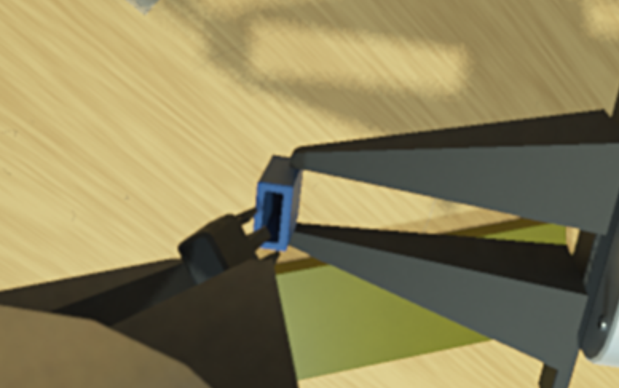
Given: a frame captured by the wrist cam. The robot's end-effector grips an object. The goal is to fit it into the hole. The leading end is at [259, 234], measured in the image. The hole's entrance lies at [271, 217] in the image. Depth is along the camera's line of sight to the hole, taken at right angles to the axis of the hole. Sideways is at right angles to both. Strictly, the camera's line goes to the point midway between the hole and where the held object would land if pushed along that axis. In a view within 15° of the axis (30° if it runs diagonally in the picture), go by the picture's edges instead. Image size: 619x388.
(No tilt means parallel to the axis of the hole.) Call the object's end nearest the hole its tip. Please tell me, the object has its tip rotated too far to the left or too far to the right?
Too far to the right.
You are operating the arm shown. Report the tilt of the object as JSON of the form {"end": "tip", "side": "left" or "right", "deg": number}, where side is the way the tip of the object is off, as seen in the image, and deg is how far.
{"end": "tip", "side": "right", "deg": 7}
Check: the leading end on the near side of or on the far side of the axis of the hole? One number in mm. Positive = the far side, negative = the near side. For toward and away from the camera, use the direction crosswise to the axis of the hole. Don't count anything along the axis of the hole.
-4.2
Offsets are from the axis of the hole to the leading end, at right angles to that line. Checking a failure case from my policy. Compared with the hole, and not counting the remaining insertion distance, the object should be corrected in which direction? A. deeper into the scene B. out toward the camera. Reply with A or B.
A
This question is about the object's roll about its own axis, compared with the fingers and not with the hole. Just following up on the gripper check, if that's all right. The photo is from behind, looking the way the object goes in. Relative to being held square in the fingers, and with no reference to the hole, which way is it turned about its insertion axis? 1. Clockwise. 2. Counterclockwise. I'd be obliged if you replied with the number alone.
2
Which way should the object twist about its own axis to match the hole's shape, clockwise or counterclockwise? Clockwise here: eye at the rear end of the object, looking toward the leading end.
Clockwise
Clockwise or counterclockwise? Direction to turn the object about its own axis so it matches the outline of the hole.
Clockwise
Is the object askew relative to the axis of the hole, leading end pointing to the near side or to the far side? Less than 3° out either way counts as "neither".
Far side
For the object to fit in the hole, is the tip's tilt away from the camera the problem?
Yes
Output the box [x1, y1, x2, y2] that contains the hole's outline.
[259, 190, 284, 244]
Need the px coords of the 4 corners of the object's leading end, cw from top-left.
[237, 214], [255, 206], [281, 254], [263, 263]
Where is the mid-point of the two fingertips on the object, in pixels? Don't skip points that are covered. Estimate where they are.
[224, 272]
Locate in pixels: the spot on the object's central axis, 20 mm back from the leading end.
[239, 254]
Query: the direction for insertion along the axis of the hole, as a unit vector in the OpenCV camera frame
[-0.05, -0.38, 0.92]
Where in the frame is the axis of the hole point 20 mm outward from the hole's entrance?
[257, 249]
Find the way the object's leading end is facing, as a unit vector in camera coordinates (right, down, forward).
[-0.03, -0.17, 0.99]
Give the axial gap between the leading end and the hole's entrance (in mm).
19.8
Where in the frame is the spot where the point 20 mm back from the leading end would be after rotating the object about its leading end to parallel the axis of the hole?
[242, 271]
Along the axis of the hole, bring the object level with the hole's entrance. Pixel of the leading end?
[273, 204]
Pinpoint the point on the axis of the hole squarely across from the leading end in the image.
[257, 248]
